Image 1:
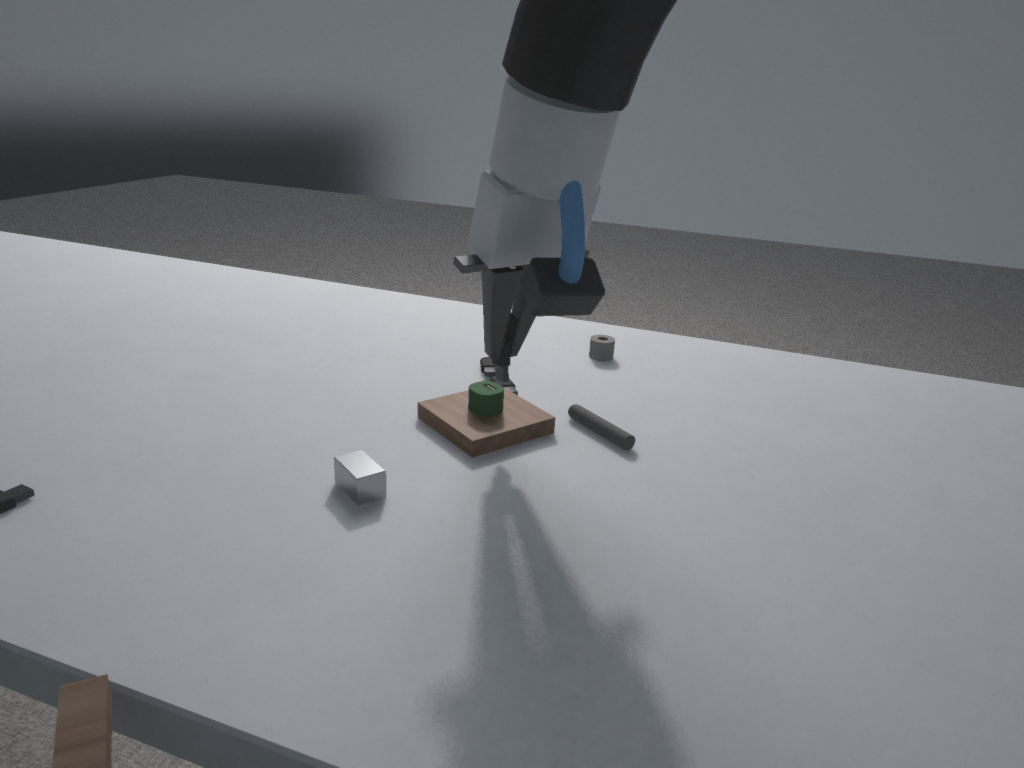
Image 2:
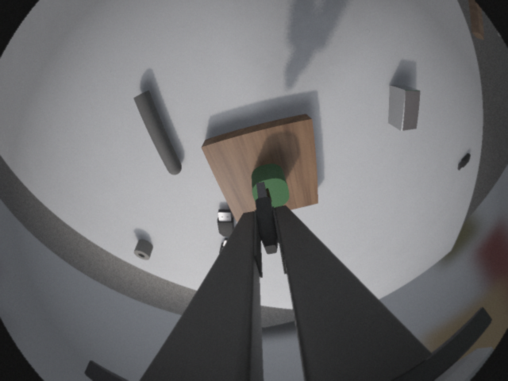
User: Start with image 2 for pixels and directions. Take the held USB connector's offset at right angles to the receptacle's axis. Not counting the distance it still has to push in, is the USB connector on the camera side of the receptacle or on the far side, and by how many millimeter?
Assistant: On the camera side, 14 mm.

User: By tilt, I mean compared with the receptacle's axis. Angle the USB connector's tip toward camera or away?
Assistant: away

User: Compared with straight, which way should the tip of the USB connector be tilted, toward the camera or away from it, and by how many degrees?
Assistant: Away from the camera, 9.7°

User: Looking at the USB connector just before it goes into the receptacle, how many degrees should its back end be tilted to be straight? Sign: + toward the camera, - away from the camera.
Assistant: +9.7°

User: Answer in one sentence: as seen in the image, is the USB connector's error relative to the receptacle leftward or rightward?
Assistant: Its error is leftward.

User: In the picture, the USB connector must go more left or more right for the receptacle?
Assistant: More right
